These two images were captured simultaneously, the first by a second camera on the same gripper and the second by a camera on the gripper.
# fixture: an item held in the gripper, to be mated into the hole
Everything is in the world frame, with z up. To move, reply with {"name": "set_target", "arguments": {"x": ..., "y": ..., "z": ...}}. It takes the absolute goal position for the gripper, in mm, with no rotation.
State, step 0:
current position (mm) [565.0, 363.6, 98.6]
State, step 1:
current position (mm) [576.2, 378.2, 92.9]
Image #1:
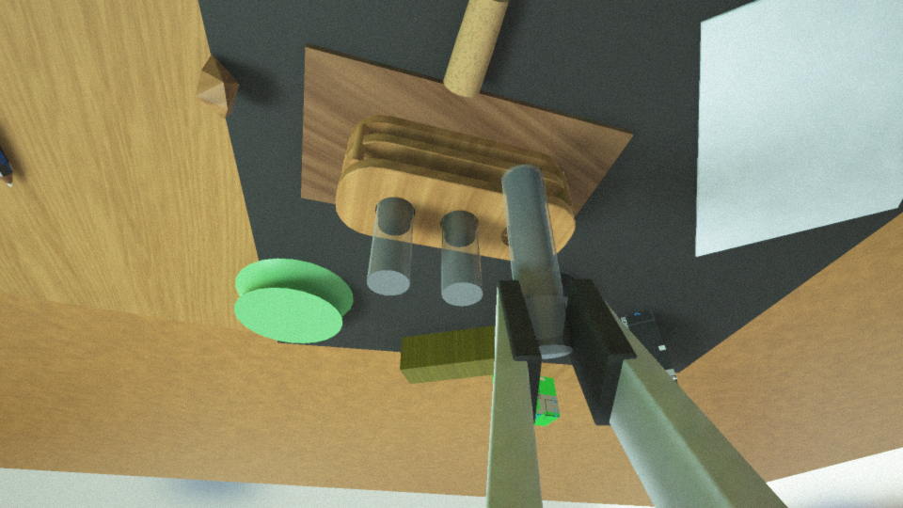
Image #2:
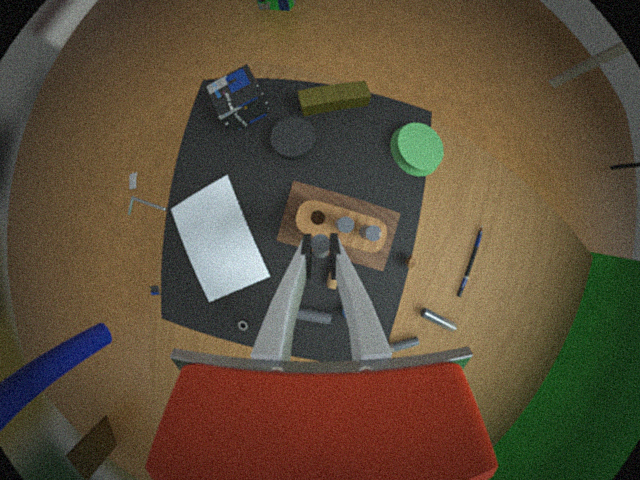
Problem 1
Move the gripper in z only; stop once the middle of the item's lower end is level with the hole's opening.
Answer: {"name": "set_target", "arguments": {"x": 576.2, "y": 378.2, "z": 89.9}}
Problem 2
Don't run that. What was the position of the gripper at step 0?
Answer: [565.0, 363.6, 98.6]
